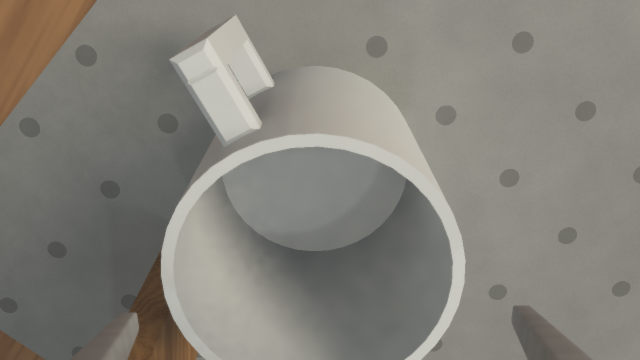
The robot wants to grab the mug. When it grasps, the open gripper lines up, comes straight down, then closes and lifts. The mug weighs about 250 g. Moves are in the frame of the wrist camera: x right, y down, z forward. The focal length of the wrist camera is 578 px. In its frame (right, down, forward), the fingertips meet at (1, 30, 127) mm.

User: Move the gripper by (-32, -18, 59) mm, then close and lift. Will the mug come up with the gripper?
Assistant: Yes.

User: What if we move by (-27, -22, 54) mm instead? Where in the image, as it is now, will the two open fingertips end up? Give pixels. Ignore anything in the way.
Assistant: (107, 207) and (368, 202)

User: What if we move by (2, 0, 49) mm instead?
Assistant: (194, 281) and (464, 276)

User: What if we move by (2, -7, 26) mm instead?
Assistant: (178, 270) and (489, 264)
